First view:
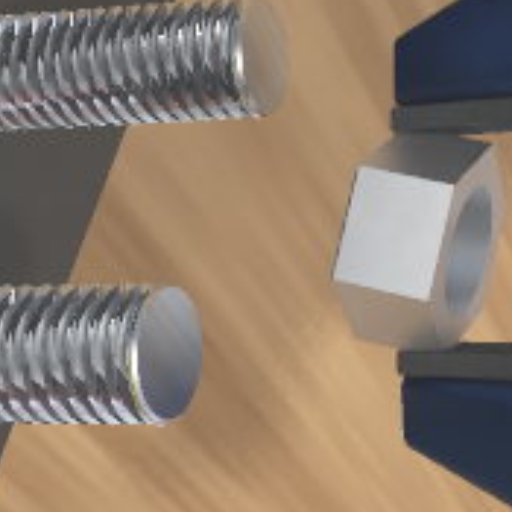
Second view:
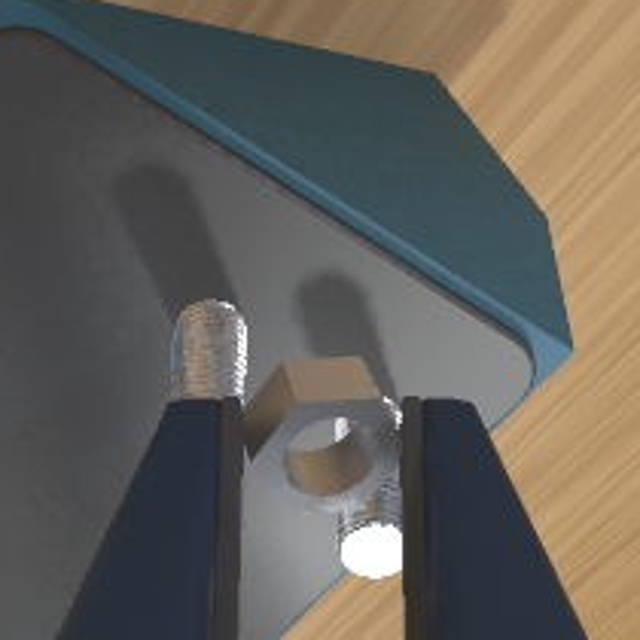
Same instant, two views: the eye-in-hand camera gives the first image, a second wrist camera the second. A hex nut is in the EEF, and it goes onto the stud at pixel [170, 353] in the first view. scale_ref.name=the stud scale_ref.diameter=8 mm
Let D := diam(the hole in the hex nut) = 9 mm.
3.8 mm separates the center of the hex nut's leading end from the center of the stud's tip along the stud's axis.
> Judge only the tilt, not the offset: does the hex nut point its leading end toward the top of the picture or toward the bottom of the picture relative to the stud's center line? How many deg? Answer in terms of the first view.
up, 13°

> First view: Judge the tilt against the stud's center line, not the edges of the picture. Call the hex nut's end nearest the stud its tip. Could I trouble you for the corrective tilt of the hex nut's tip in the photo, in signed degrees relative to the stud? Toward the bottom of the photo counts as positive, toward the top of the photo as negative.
+13°

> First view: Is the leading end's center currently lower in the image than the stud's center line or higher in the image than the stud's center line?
higher

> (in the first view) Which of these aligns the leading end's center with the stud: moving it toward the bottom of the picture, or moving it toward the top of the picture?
down

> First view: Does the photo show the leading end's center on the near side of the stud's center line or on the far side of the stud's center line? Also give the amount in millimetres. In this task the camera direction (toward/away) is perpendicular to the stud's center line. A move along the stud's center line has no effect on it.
far side, 21.1 mm

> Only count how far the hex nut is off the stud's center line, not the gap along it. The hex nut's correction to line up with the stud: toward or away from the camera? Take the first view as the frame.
Toward
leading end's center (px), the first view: [375, 230]
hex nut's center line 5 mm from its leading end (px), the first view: [444, 245]
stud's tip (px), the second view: [375, 552]
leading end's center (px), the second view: [313, 413]
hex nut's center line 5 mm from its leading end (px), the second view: [326, 445]
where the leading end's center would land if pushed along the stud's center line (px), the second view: [313, 388]
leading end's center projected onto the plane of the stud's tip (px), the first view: [323, 232]

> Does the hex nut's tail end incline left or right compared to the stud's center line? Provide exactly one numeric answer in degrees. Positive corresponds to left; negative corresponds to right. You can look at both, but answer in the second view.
-13

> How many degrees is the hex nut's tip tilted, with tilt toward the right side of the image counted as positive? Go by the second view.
-13°

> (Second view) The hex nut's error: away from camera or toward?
Toward the camera.

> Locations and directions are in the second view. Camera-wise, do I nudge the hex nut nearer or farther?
farther
